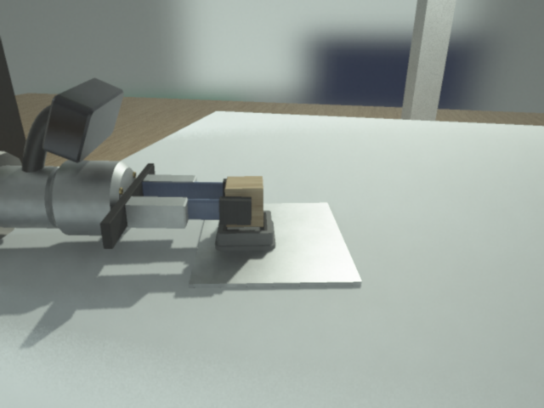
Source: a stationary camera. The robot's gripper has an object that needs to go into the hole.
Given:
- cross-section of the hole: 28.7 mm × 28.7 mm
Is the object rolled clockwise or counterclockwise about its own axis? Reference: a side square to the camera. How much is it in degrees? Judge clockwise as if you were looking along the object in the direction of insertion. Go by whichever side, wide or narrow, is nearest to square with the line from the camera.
Clockwise, 2°
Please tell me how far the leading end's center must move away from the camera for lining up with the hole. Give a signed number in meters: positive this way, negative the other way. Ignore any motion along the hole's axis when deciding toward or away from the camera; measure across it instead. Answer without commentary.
0.0001
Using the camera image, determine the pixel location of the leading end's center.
[245, 219]
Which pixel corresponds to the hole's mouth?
[245, 221]
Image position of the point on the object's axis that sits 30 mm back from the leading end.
[244, 182]
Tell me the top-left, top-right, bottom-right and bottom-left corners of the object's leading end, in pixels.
[229, 212], [262, 212], [262, 226], [227, 227]
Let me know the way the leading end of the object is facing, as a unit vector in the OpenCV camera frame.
[0.00, 0.92, 0.40]
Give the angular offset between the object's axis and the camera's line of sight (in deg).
64°
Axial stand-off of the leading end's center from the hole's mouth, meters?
0.0015 m
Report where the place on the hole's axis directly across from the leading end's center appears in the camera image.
[245, 219]
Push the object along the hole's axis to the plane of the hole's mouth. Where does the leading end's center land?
[245, 221]
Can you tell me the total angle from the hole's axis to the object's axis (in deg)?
0°
